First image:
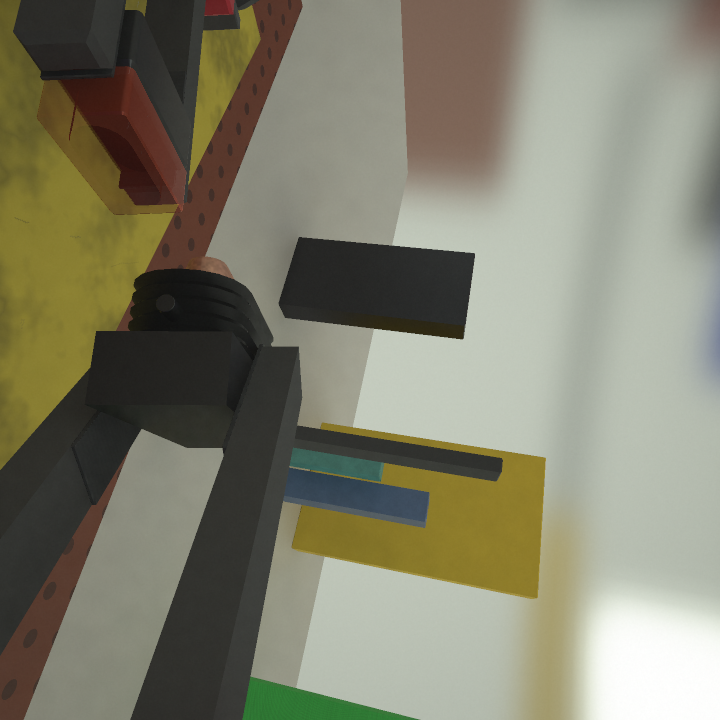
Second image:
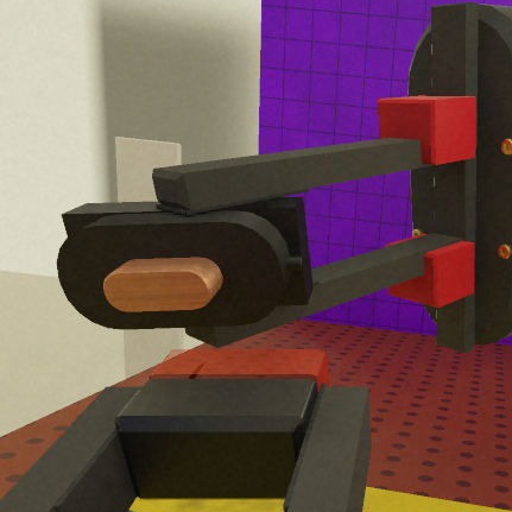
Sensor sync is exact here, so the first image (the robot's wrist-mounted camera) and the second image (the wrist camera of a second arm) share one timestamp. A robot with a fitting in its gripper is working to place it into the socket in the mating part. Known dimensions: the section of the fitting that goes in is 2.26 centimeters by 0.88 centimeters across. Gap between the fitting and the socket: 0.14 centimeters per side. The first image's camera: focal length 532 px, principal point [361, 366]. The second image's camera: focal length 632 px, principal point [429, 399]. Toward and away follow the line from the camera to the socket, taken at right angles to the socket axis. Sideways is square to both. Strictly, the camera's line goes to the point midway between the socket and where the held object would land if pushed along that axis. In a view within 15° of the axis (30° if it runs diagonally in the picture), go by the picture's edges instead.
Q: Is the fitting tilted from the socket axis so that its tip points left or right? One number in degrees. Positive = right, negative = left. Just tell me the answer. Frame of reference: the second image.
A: 1
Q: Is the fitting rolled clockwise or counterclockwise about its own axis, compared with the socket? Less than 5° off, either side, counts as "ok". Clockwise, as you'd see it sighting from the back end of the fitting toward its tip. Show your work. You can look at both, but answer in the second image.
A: Across its tip, its midline runs from [151, 272] to [160, 310]
Matched to the socket, that would run from [152, 272] to [160, 310]
So it's rolled about 1° clockwise
=> ok
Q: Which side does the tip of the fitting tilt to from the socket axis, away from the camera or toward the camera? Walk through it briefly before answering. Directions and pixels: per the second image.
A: Tip at [156, 291]
30 mm back along its center line: [196, 254]
If it were straight, that would be at [201, 250]
The difference has a component of 5.7 px away from the camera
At about 3.61 px/mm, that's 5.7 / 3.61 = 1.6 mm
Its back end leans asin(1.6 / 30) = 3° that way, so its tip points toward the camera
=> Toward
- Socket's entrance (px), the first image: [118, 171]
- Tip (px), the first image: [216, 278]
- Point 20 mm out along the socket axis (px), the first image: [106, 255]
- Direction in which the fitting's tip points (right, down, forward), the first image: [0.01, -0.96, 0.28]
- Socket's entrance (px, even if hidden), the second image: [253, 386]
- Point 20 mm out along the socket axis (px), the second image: [274, 345]
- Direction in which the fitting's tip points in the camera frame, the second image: [0.04, 0.46, -0.88]
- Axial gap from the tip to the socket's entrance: 13.9 mm
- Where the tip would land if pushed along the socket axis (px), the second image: [128, 317]
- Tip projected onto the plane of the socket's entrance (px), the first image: [219, 227]
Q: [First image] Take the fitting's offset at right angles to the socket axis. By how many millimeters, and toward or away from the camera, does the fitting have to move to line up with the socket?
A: 14.0 mm toward the camera.
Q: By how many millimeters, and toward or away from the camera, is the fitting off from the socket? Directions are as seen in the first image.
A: 14.0 mm away from the camera.
